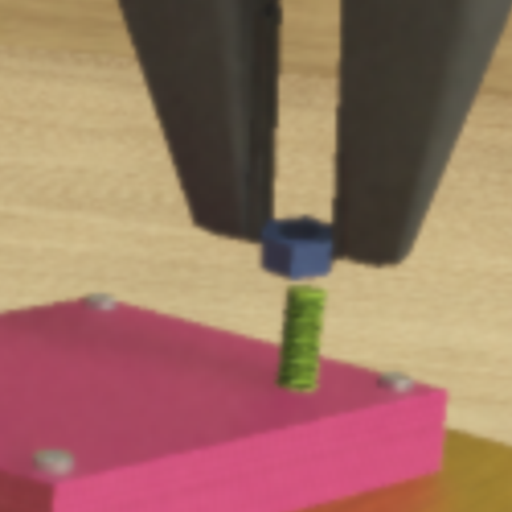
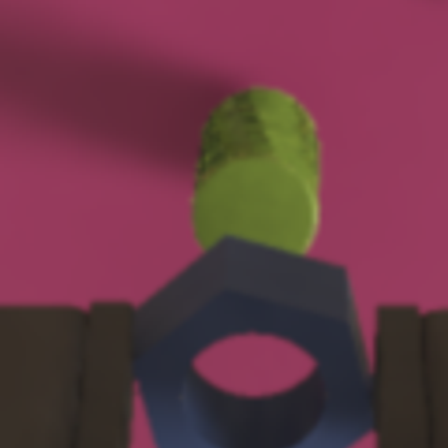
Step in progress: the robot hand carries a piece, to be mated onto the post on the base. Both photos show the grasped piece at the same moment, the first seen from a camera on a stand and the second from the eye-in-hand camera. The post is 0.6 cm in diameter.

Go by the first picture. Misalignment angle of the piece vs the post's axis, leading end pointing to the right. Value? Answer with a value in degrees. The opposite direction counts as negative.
3.7
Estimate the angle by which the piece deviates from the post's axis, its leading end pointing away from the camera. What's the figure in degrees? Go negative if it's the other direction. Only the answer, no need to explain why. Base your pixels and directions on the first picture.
12.3
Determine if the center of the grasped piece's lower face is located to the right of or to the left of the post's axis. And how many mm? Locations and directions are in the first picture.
left, 1.5 mm
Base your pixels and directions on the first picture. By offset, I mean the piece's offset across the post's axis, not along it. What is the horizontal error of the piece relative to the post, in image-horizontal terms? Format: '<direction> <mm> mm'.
left 1.5 mm
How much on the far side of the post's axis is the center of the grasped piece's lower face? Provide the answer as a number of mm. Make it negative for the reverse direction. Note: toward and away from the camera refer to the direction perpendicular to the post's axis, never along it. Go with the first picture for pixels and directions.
-4.2
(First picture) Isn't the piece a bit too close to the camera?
Yes
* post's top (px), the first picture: (306,289)
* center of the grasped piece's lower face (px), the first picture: (298,265)
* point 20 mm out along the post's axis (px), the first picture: (322,146)
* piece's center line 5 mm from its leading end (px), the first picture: (299,231)
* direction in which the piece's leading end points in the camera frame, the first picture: [-0.07, 0.96, 0.26]
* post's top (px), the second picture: (254,216)
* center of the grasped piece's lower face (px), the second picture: (254,336)
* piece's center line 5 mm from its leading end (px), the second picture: (253,395)
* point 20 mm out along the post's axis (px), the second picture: (244,355)
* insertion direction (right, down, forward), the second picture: [0.03, -0.26, 0.97]
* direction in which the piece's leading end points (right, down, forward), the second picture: [0.01, -0.47, 0.88]
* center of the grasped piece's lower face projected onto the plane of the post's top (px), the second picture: (256,308)
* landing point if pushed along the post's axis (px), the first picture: (295,294)
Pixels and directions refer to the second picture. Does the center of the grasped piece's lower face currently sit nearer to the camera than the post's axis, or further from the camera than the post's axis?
further
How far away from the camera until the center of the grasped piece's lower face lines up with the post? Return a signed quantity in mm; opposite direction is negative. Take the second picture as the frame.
-4.4
